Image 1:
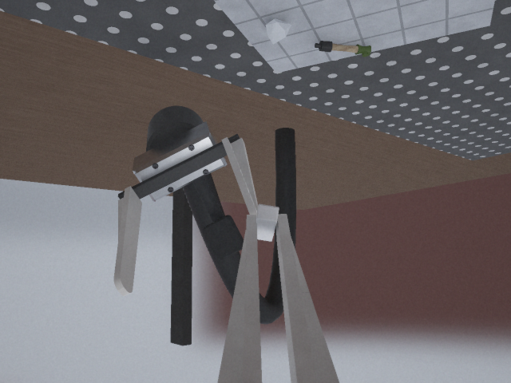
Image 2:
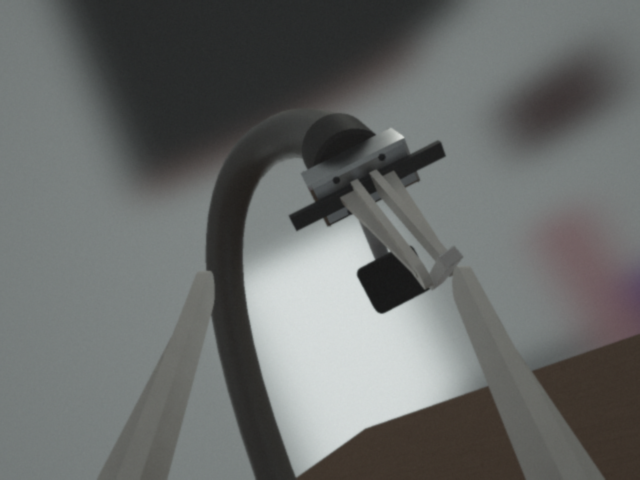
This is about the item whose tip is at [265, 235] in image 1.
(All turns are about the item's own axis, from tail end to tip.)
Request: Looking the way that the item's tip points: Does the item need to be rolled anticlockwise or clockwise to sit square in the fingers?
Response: anticlockwise
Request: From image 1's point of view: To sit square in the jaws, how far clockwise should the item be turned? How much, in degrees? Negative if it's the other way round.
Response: -10
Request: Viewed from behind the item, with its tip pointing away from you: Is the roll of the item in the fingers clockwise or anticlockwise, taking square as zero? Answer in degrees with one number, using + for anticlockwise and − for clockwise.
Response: -10
